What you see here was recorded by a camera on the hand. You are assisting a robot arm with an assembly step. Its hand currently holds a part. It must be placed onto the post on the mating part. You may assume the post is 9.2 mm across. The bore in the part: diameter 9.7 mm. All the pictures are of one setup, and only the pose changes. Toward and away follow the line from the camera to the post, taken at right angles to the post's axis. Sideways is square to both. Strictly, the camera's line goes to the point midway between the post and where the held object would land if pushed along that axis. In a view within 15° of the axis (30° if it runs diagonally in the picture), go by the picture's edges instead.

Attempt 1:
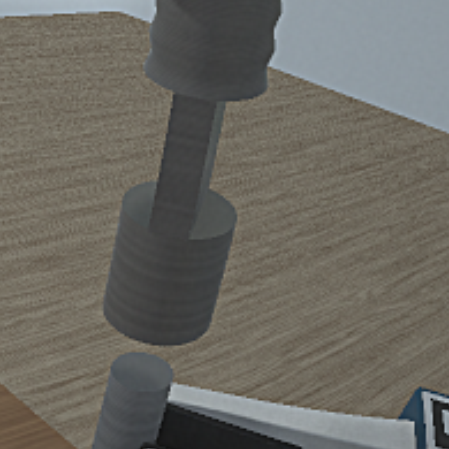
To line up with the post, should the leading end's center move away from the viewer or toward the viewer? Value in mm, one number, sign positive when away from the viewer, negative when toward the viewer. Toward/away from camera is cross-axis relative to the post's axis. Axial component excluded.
0.0
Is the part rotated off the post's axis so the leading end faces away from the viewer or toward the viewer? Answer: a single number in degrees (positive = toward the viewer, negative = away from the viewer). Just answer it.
0.0
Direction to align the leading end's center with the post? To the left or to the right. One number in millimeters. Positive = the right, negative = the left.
0.0
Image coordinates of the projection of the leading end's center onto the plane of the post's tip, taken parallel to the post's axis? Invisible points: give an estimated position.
x=142, y=371

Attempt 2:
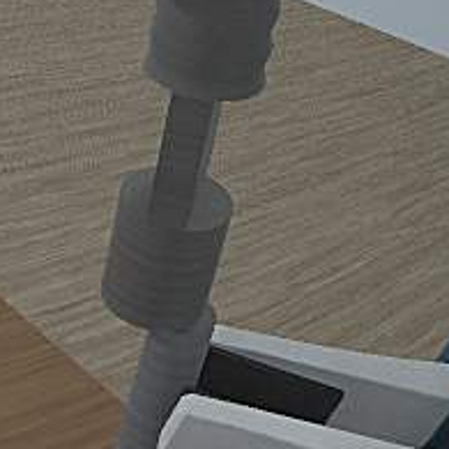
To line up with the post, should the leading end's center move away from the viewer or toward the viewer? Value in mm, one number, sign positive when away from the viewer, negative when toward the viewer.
-1.8
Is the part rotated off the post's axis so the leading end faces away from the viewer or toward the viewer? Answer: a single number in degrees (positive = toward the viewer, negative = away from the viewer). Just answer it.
0.1
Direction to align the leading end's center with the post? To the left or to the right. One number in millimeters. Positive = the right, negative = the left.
5.0
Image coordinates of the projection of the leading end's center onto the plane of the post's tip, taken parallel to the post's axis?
x=153, y=297

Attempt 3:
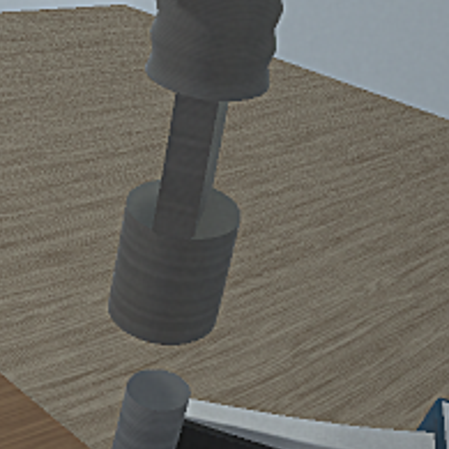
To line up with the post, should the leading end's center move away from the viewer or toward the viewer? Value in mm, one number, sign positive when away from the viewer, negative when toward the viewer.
-3.7
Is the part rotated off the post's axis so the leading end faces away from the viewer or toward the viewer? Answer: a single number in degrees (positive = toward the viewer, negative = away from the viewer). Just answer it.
0.0
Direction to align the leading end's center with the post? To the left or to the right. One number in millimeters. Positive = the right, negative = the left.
2.1
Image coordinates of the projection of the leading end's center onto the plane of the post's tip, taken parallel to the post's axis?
x=148, y=370

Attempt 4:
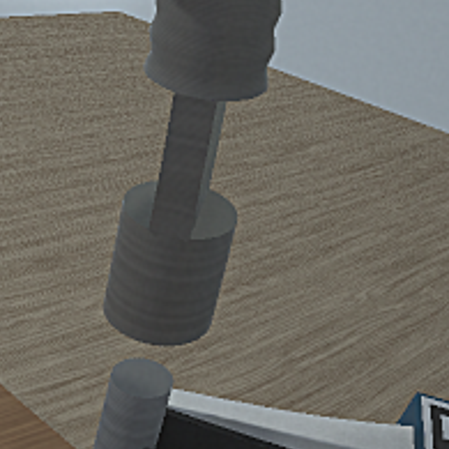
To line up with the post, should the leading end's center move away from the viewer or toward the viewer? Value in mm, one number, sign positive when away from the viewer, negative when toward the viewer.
0.1
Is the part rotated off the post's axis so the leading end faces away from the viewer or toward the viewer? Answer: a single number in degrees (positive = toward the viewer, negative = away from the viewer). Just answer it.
0.0
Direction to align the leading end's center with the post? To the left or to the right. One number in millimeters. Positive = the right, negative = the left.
0.1
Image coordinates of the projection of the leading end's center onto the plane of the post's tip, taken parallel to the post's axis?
x=141, y=377

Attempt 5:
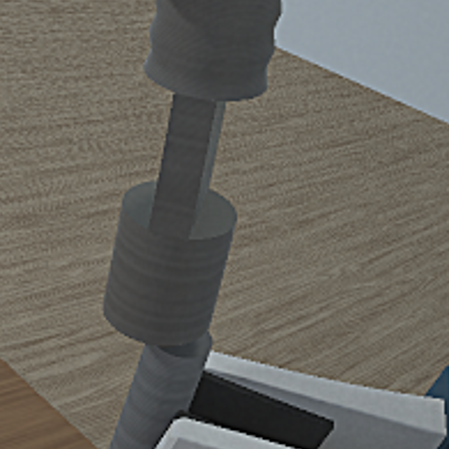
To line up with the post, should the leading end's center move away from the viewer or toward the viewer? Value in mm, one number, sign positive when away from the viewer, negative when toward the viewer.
-0.2
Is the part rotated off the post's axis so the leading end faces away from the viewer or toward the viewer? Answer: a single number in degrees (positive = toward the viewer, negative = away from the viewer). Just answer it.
1.4
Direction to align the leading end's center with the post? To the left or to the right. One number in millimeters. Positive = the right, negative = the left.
4.3
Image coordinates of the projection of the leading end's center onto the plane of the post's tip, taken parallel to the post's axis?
x=152, y=327

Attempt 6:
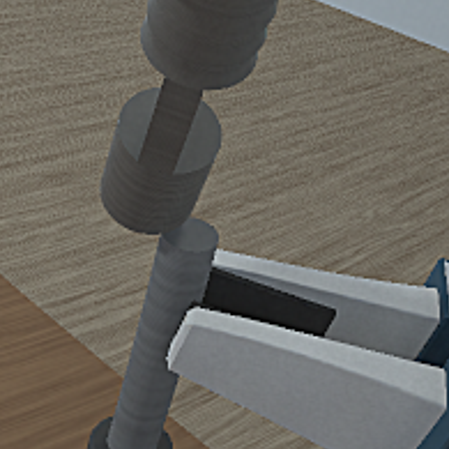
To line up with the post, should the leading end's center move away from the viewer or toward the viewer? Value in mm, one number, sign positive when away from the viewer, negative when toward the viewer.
-3.1
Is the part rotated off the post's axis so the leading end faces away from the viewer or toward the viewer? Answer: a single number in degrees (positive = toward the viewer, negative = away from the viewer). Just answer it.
-22.8
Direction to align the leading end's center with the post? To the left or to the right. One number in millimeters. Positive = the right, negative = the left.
8.0
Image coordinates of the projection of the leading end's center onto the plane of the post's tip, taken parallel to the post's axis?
x=143, y=212
